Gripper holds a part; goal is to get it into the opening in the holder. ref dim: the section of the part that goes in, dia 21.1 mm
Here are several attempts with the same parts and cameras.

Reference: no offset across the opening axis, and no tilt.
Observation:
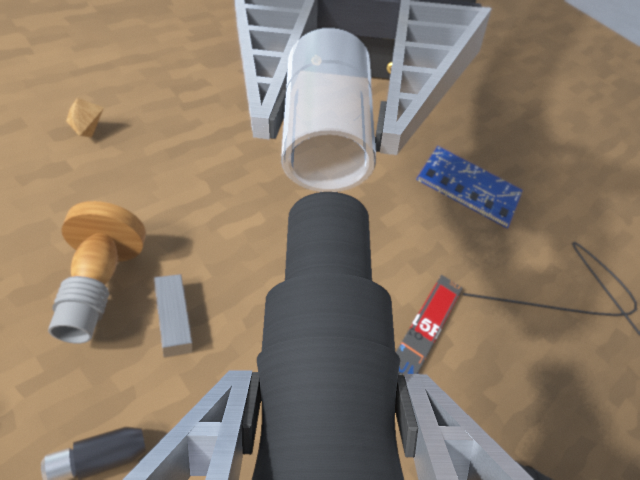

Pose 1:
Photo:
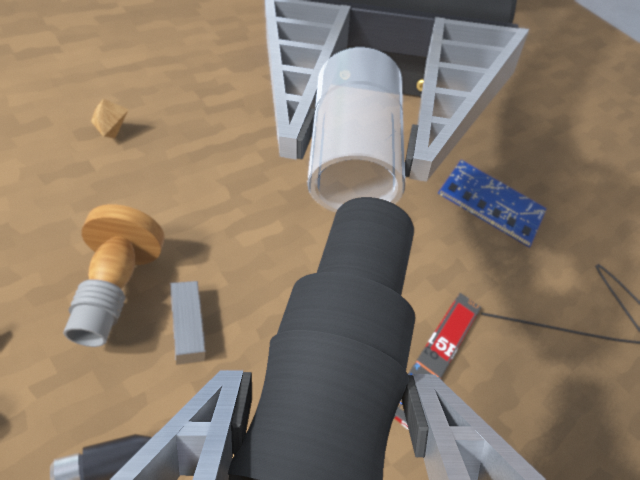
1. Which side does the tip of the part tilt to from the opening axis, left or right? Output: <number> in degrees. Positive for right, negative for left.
12
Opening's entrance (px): (356, 188)

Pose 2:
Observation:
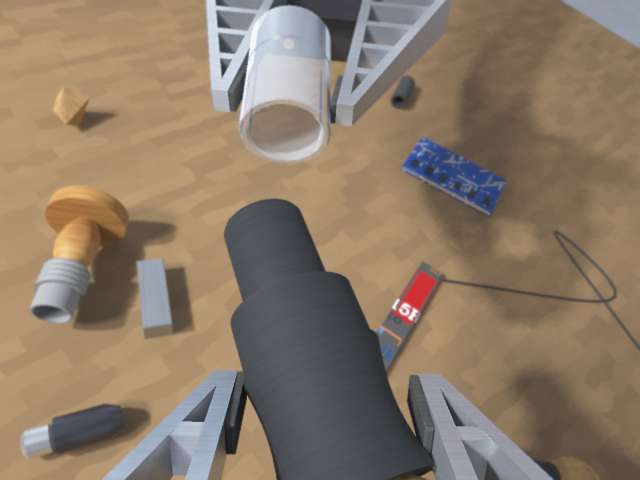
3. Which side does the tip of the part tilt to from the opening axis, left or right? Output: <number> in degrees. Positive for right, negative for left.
-20
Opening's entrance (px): (284, 134)

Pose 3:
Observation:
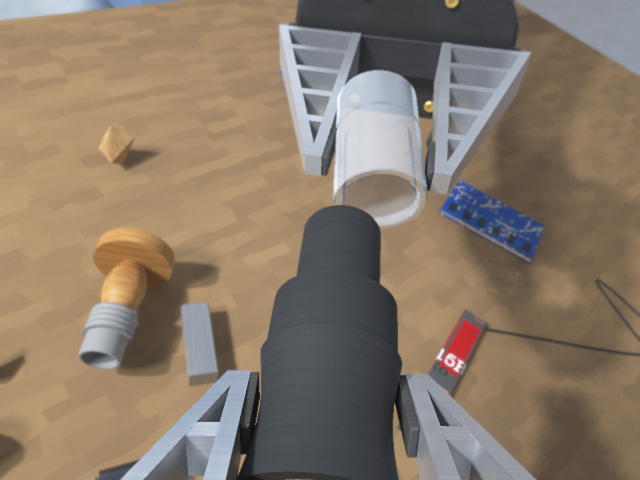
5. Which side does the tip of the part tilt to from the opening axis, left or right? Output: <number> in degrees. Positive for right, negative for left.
3
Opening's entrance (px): (380, 201)

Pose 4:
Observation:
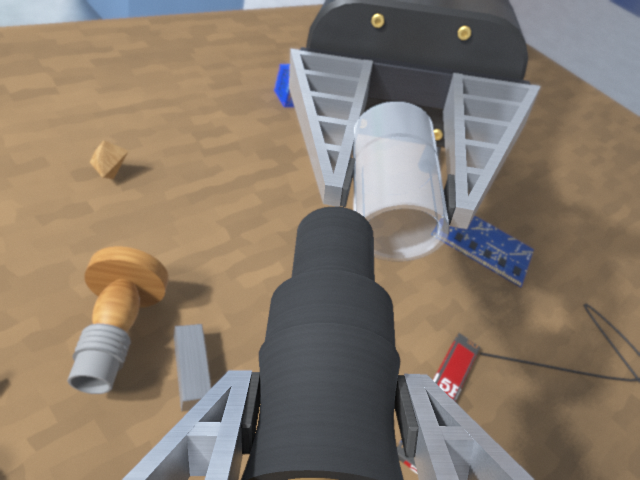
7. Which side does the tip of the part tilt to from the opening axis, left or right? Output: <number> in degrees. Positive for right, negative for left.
1
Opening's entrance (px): (401, 235)

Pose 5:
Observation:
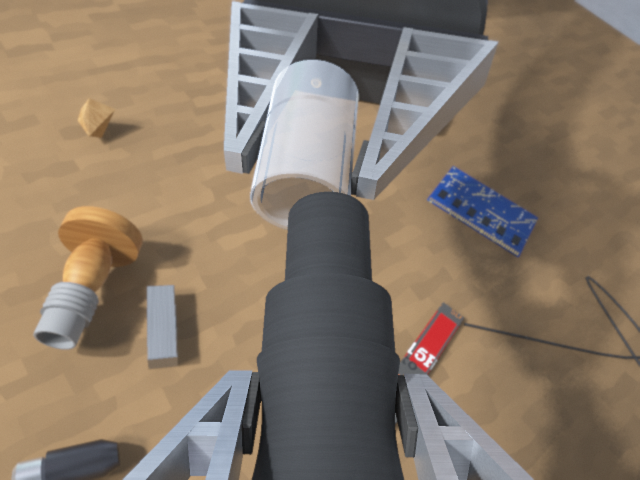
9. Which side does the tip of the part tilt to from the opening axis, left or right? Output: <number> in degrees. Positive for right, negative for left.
-5
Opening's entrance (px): (299, 205)
